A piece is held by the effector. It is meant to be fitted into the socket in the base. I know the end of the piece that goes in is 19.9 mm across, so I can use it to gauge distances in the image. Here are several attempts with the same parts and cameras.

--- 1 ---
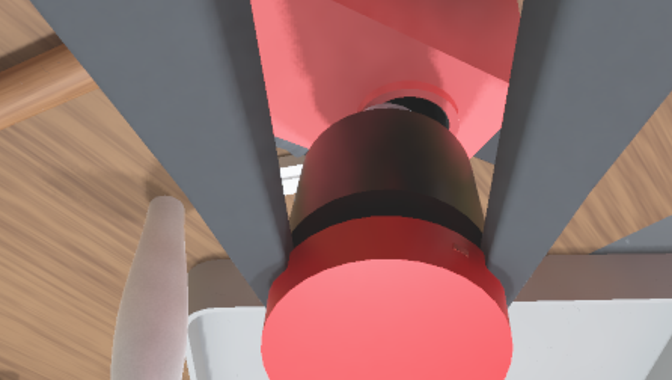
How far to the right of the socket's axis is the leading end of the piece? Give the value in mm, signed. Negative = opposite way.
-5

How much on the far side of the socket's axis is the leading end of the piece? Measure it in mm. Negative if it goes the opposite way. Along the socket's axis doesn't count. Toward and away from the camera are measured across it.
0
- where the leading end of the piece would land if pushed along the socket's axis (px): x=386, y=128

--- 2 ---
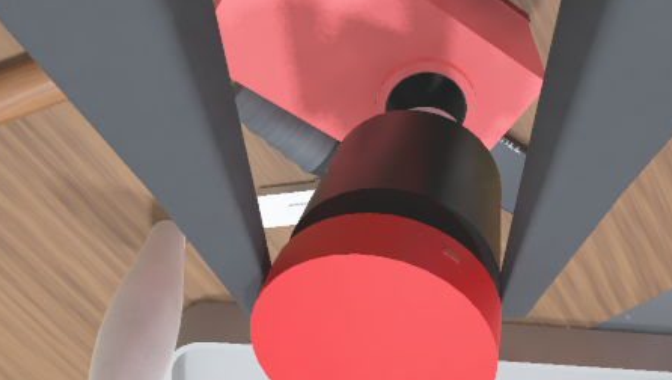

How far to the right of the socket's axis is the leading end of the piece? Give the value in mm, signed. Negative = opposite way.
0

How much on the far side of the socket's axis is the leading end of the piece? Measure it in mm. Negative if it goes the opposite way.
2
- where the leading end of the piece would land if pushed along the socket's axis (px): x=425, y=118

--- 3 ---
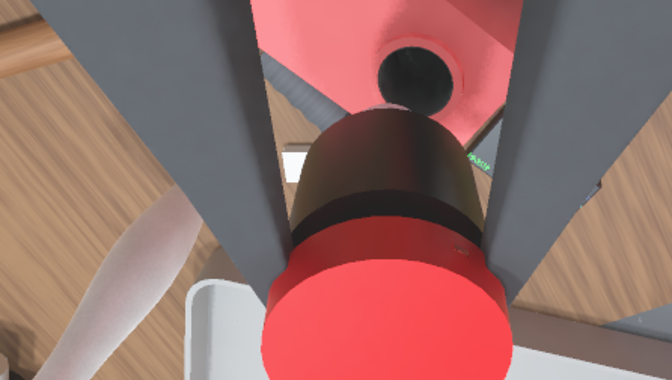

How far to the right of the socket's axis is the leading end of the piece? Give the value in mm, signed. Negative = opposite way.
-1

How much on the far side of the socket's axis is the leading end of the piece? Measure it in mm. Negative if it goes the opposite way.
2
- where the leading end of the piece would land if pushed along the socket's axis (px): x=408, y=86

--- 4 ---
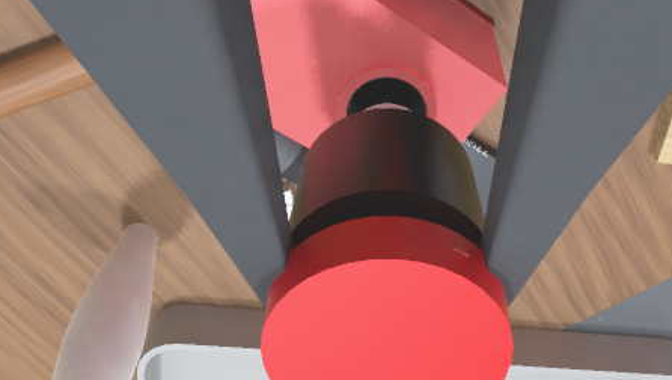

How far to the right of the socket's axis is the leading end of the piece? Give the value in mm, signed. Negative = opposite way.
0

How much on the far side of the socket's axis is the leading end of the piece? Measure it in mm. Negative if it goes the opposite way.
0
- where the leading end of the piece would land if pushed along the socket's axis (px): x=386, y=114
